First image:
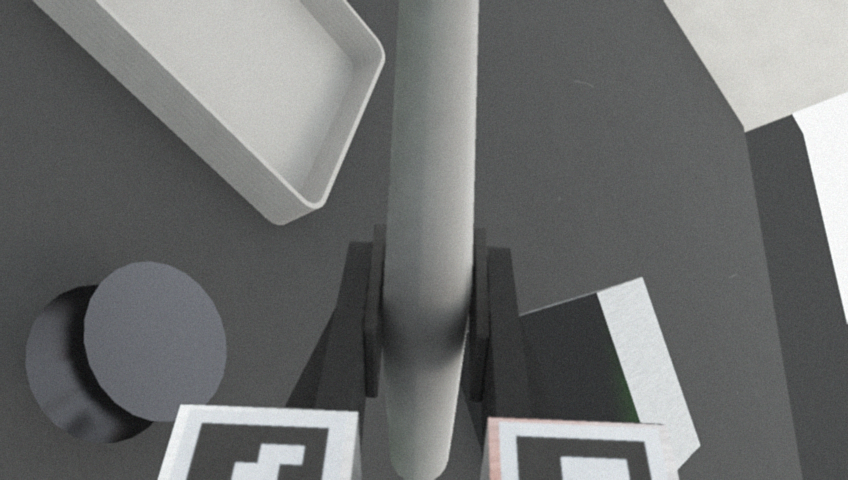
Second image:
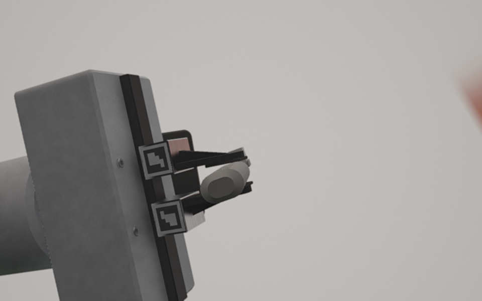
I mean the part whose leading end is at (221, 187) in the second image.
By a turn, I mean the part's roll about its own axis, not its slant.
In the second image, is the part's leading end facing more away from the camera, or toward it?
toward
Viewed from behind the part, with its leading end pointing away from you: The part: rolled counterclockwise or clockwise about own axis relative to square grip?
clockwise
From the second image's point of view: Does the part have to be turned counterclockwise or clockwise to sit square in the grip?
clockwise
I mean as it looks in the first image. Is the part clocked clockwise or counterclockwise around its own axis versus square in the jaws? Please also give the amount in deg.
clockwise, 8 deg
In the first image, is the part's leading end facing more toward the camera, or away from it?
away
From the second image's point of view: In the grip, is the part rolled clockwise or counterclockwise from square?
counterclockwise
